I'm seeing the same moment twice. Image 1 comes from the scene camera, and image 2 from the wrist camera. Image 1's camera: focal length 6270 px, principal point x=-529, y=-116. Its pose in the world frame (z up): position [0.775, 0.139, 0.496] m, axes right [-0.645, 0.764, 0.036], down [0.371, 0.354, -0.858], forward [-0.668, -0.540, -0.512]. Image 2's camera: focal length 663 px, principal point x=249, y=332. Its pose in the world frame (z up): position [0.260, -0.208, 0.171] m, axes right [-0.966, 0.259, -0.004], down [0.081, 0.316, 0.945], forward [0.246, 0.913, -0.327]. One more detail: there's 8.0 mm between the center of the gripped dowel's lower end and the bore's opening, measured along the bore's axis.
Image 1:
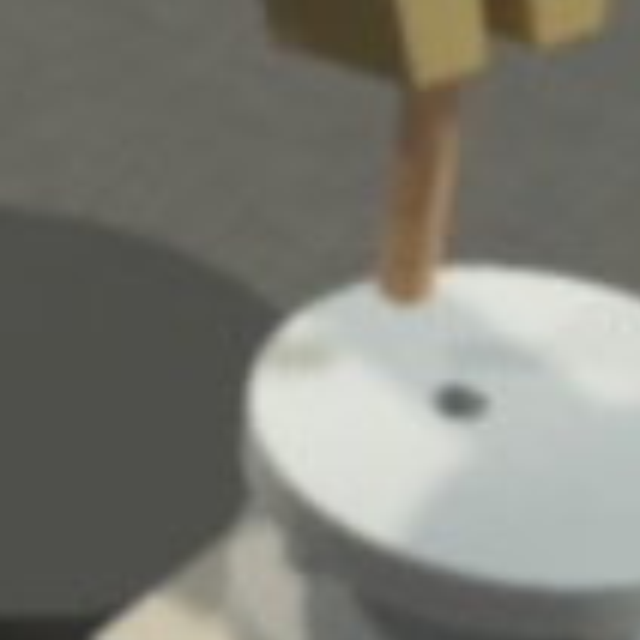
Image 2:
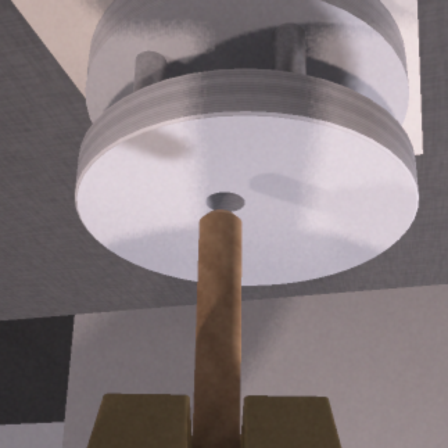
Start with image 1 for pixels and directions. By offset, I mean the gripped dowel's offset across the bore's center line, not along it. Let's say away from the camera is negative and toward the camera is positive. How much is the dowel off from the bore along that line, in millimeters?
-6 mm

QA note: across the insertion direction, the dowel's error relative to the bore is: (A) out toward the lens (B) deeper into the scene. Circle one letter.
B

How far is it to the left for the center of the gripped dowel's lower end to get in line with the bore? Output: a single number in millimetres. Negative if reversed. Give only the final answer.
-7
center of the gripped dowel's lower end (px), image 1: x=403, y=295
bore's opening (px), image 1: x=458, y=401
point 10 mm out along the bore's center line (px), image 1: x=469, y=323
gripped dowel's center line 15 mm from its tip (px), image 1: x=419, y=176
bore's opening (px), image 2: x=225, y=202
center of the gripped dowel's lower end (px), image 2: x=220, y=216
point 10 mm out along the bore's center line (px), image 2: x=224, y=259
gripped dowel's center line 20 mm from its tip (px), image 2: x=218, y=350
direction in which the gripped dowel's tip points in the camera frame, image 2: [0.00, -0.95, 0.33]
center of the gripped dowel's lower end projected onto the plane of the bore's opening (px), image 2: x=221, y=168
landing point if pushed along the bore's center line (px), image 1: x=395, y=357

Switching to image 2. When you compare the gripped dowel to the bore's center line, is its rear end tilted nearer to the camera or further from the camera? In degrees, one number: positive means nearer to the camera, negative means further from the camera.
0
